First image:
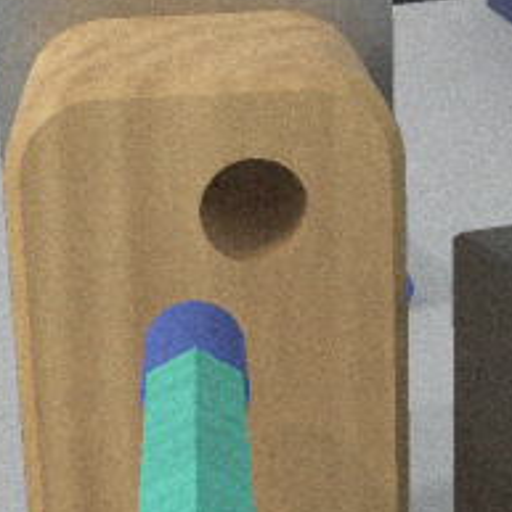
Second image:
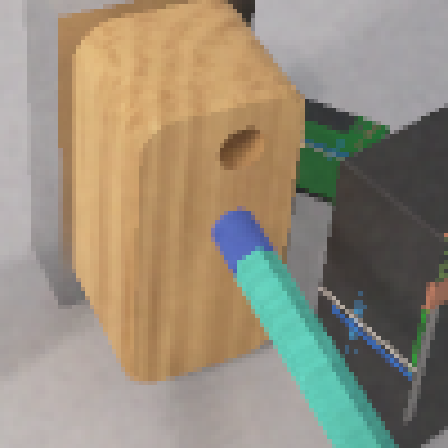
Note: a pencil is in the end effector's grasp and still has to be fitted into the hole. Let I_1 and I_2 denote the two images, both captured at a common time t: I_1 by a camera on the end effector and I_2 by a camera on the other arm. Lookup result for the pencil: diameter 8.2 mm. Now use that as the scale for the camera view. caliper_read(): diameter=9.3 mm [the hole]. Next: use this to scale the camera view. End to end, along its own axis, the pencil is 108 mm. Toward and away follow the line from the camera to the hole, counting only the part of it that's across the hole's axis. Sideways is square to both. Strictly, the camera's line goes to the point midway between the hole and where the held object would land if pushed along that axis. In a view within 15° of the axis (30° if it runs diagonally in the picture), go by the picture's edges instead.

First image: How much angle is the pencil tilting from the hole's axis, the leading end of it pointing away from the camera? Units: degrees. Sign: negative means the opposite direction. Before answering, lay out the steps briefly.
Leading end at (194, 344)
20 mm back along its center line: (195, 452)
If it were straight, that would be at (202, 450)
The difference has a component of 1.2 px farther from the camera
At about 13.34 px/mm, that's 1.2 / 13.34 = 0.1 mm
Its back end leans asin(0.1 / 20) = 0° that way
Answer: 0

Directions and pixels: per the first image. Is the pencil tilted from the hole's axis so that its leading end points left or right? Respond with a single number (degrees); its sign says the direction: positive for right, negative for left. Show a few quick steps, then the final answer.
Leading end at (194, 344)
20 mm back along its center line: (195, 452)
If it were straight, that would be at (202, 450)
The difference has a component of 7.0 px left
At about 14.55 px/mm, that's 7.0 / 14.55 = 0.5 mm
Its back end leans asin(0.5 / 20) = 1° that way, so its leading end points right
Answer: 1

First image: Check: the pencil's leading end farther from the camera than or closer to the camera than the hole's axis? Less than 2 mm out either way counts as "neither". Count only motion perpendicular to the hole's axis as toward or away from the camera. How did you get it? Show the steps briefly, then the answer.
The first image: leading end at (194, 344), hole at (254, 211)
The second image: leading end at (230, 223), hole at (242, 149)
Let g be the gap along the axis, d the offset away from the first image's camera, and s the offset to the right in the first image
s ≈ -6.4 mm
In the first image it looks 9.5 mm out along the axis: 0.3 g + 0.95 d + 0.07 s = 9.5
In the second image it looks 9.4 mm out along the axis: 0.75 g + 0.6 d + 0.27 s = 9.4
Solving: g = 8.6 mm, d = 7.7 mm
Answer: Farther

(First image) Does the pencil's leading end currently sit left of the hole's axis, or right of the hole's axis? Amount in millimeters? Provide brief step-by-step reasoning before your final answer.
Leading end at (194, 344), hole at (254, 211)
Gap along the axis ≈ 8.7 mm
Pushed straight in, it lands at (191, 307)
Its miss has a component of 75.5 px left
Scale that way ≈ 11.83 px/mm
Offset = 75.5 / 11.83 = 6.4 mm
Answer: Left, 6.4 mm
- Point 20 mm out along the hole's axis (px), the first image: (271, 291)
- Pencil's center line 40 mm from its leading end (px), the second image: (334, 395)
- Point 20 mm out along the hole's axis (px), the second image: (293, 223)
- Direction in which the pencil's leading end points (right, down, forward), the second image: [-0.40, -0.60, 0.70]
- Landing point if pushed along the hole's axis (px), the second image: (210, 191)

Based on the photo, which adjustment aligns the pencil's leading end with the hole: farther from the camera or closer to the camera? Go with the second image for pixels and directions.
Closer

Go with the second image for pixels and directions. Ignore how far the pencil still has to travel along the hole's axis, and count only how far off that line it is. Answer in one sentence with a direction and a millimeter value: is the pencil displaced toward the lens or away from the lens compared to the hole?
It is displaced 4.6 mm away from the lens.
